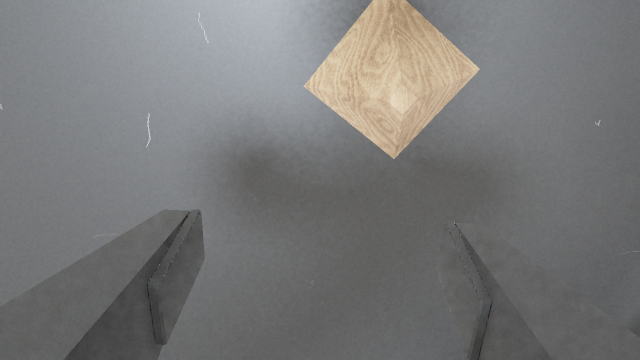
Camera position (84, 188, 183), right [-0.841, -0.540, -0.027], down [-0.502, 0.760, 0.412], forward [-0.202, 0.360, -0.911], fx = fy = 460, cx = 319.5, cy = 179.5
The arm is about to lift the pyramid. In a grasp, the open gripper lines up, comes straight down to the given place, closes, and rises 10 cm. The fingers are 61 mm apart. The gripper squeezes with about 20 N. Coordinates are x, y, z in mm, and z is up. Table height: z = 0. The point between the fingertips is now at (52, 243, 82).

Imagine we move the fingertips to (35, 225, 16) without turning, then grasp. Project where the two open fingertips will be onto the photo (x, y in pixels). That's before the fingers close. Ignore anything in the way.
(308, 131) and (468, 138)

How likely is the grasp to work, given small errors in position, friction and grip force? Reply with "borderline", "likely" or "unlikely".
unlikely

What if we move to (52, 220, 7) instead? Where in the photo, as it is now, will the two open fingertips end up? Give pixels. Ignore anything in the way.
(279, 91) and (436, 98)

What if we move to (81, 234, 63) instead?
(143, 126) and (363, 136)
